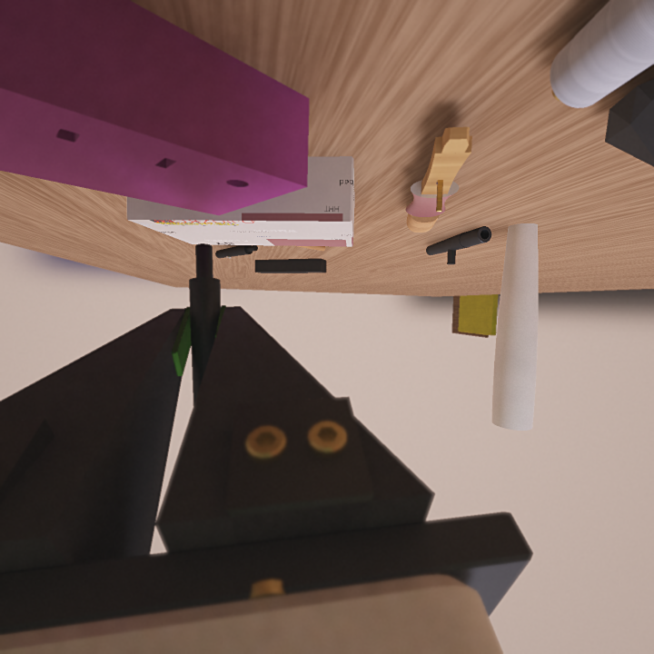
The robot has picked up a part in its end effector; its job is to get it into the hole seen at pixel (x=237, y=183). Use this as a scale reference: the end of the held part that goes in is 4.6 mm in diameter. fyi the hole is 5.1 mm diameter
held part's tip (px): (203, 246)
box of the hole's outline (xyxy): [226, 179, 248, 187]
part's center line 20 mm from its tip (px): (205, 316)
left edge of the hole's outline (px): (226, 182)
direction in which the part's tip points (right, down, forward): [-0.06, -0.99, 0.09]
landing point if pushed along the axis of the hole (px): (204, 202)
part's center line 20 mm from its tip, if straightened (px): (203, 317)
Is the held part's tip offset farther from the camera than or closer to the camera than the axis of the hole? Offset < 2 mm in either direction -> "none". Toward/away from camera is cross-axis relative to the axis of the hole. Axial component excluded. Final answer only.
farther
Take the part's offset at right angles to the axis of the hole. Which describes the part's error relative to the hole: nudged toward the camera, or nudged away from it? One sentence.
It's nudged away from the camera.
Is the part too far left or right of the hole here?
left
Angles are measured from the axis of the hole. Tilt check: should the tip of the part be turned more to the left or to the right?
right
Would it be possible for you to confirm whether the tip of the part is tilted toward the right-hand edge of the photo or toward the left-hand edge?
It is tilted toward the left-hand edge.
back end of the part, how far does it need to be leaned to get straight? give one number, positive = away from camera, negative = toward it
+10°
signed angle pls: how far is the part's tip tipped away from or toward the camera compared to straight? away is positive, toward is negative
+10°
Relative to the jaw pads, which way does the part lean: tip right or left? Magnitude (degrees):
0 deg
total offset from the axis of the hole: 22 mm
